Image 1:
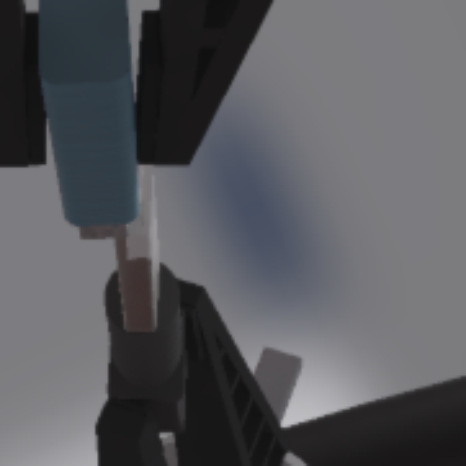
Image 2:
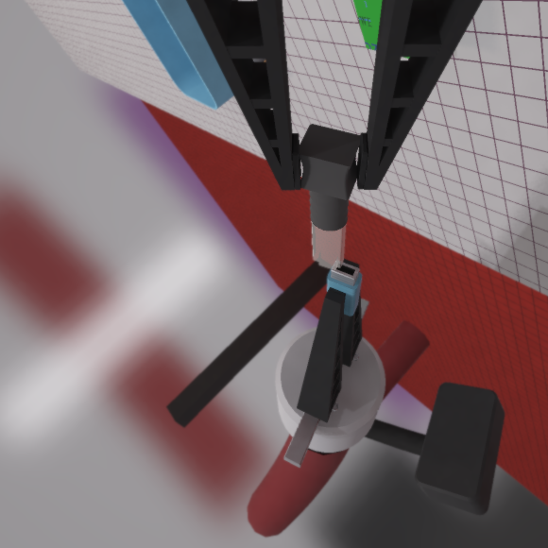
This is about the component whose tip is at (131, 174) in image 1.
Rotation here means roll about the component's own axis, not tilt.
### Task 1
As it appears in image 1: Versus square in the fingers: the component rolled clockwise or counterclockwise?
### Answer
counterclockwise
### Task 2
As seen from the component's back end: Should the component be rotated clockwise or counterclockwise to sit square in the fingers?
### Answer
counterclockwise
